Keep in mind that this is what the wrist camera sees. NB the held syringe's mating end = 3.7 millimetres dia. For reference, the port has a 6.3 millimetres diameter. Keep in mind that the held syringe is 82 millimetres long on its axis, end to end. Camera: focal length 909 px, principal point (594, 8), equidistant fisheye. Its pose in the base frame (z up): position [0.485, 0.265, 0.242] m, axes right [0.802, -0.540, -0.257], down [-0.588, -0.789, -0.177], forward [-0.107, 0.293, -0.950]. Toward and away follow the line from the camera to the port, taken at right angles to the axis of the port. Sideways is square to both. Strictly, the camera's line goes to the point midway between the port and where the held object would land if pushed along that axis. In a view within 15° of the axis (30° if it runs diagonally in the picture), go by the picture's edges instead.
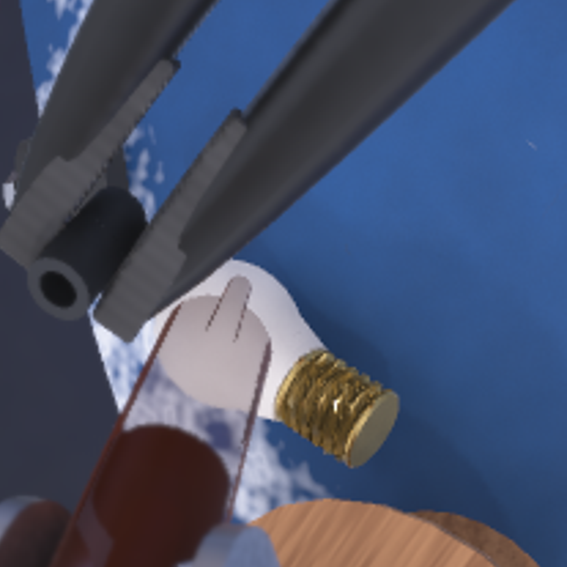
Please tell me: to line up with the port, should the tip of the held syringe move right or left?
left
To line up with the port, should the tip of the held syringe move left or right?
left
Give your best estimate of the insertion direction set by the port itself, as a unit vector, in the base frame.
[0.00, 0.52, -0.85]
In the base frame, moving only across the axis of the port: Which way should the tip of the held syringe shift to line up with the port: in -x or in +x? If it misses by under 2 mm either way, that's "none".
-x
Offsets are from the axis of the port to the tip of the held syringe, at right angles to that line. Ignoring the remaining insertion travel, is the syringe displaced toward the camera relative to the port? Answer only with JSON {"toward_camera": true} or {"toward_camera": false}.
{"toward_camera": true}
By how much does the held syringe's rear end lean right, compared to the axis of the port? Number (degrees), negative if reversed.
1.4
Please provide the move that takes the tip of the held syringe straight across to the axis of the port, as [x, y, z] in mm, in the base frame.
[-31.6, 11.2, 6.9]
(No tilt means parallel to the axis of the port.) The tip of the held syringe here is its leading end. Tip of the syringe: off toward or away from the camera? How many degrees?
Away, 8.9°
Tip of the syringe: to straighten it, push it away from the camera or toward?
Toward
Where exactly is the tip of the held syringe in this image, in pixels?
(240, 286)
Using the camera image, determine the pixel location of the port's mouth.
(57, 289)
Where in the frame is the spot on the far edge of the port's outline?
(50, 302)
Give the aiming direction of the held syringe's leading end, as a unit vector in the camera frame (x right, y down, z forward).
[-0.18, -0.16, 0.97]
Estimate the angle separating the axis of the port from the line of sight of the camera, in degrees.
44.2°
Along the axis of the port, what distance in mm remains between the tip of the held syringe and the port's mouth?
8.4 mm
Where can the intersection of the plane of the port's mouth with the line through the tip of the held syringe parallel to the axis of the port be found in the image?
(257, 252)
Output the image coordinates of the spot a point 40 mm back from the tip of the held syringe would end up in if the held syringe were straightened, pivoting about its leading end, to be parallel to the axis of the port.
(128, 514)
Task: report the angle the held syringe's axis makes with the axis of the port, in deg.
9.0°
